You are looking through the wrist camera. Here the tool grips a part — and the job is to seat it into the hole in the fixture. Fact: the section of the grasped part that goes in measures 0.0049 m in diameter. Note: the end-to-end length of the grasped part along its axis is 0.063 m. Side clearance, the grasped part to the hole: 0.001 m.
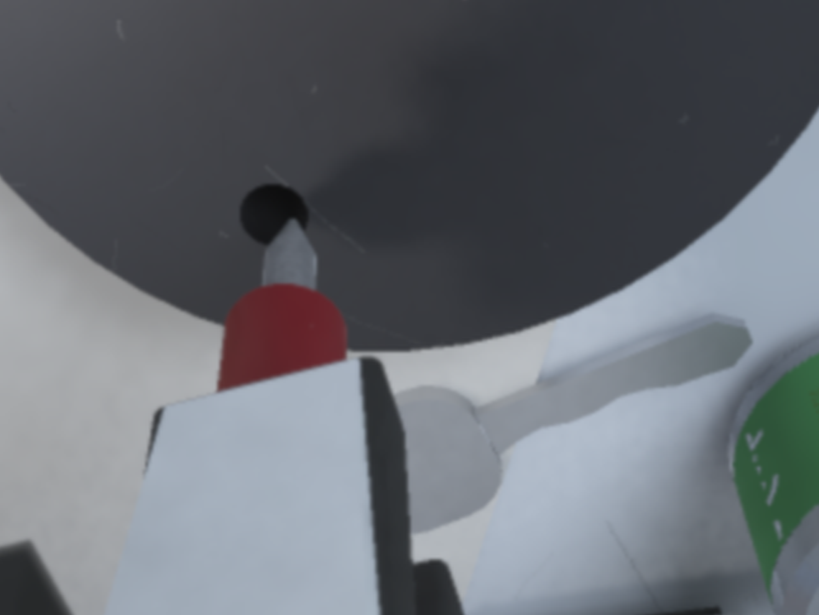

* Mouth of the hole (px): (274, 215)
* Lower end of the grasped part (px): (292, 222)
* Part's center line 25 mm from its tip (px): (283, 363)
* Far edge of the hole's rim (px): (271, 246)
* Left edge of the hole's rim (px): (239, 212)
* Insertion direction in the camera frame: [0.02, -0.67, 0.75]
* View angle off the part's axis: 28°
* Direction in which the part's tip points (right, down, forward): [0.01, -0.67, 0.75]
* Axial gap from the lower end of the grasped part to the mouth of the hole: 2.3 mm
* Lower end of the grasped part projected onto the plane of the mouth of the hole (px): (293, 211)

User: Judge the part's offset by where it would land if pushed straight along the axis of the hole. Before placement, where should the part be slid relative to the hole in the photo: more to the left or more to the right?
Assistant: It should be slid more to the left.

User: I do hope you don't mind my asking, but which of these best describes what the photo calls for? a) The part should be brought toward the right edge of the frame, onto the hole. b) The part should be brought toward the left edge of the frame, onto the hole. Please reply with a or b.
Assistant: b
